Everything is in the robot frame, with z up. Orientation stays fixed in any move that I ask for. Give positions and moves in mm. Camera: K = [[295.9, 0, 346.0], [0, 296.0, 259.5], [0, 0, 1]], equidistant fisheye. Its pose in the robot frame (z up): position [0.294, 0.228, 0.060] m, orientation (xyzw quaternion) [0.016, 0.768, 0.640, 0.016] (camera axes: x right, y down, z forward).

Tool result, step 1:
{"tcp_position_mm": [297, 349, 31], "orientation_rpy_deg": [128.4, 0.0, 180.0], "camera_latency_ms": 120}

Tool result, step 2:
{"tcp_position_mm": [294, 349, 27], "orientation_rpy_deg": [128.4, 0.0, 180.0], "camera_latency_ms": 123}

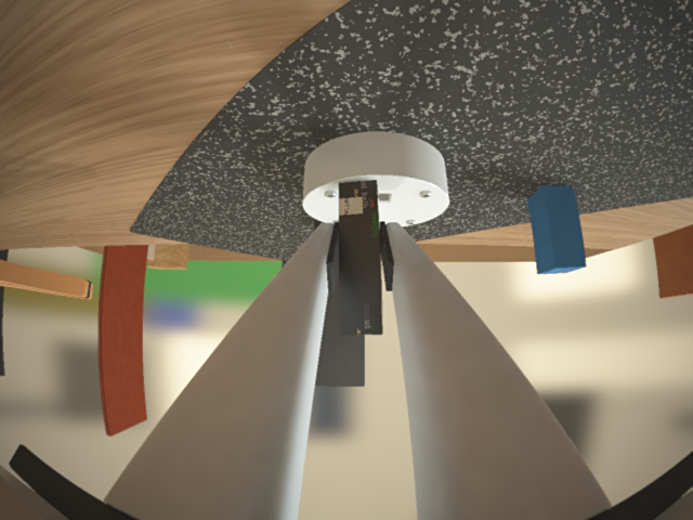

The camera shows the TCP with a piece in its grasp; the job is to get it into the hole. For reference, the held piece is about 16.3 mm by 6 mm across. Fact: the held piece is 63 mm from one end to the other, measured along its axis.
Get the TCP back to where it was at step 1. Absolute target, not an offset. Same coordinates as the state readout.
[297, 349, 31]

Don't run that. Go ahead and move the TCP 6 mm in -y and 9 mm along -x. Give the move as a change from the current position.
[-9, -6, 0]
